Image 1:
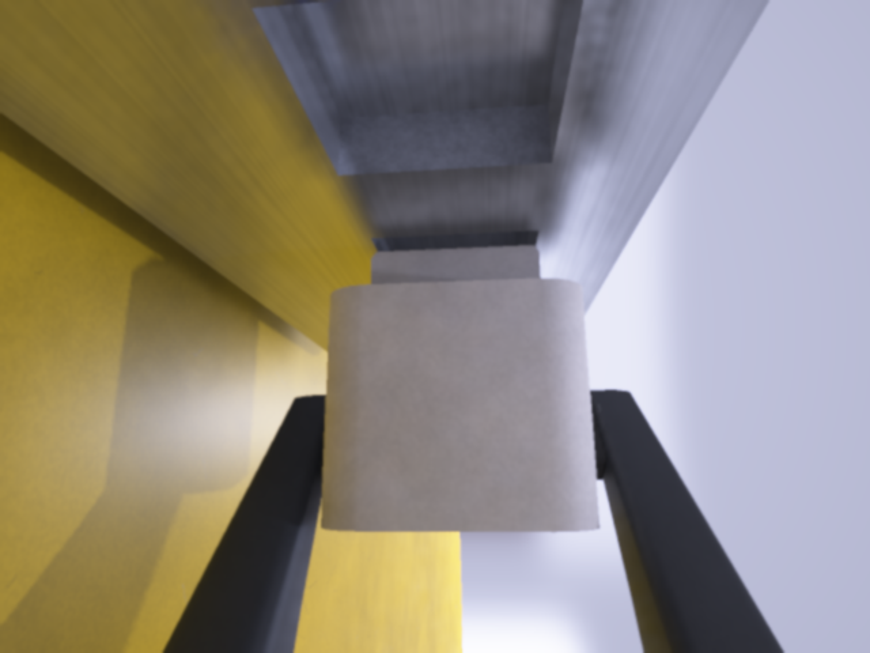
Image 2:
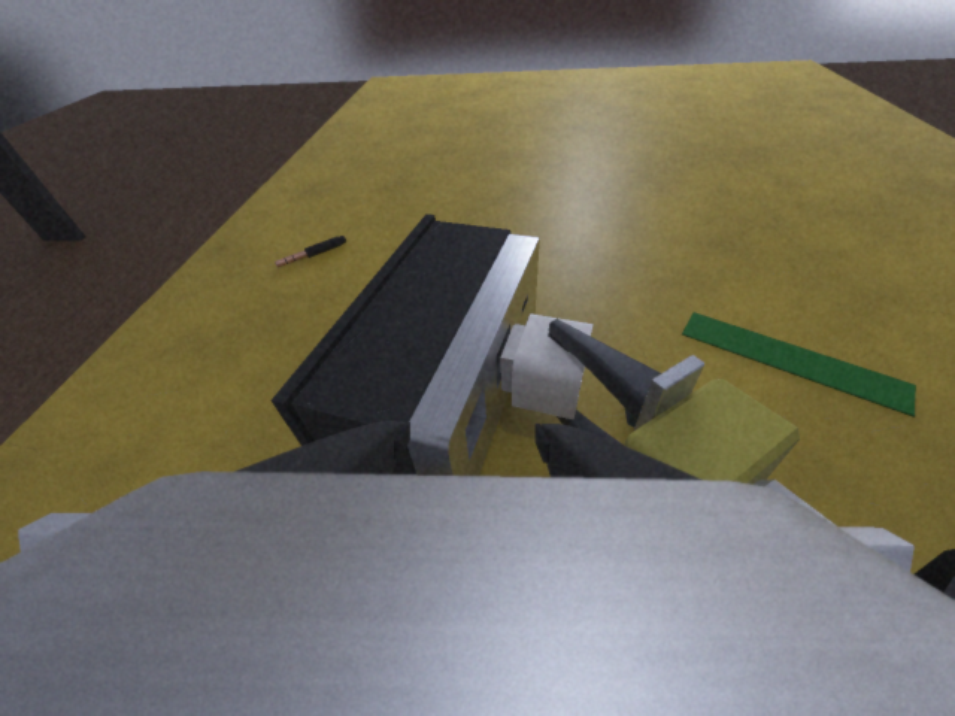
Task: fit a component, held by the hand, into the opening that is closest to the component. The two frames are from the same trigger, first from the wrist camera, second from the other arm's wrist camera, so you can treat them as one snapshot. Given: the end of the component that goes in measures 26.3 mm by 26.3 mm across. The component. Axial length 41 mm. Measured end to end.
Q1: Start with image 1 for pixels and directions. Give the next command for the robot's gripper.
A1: It's lined up and straight, so guide it straight in.

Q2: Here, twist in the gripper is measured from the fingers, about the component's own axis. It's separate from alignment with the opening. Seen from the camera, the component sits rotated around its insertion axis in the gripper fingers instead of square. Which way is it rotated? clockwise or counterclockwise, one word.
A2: counterclockwise
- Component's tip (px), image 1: (458, 274)
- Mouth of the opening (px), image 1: (458, 264)
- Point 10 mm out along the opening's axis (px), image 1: (459, 317)
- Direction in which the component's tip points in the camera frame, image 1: [-0.01, -0.97, 0.24]
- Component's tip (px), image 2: (507, 357)
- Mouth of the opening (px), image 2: (503, 356)
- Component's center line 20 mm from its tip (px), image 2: (543, 364)
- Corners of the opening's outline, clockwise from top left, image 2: (510, 322), (510, 356), (497, 389), (496, 356)
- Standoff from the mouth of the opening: 2.0 mm
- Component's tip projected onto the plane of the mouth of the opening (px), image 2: (503, 356)
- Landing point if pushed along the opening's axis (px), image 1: (458, 264)
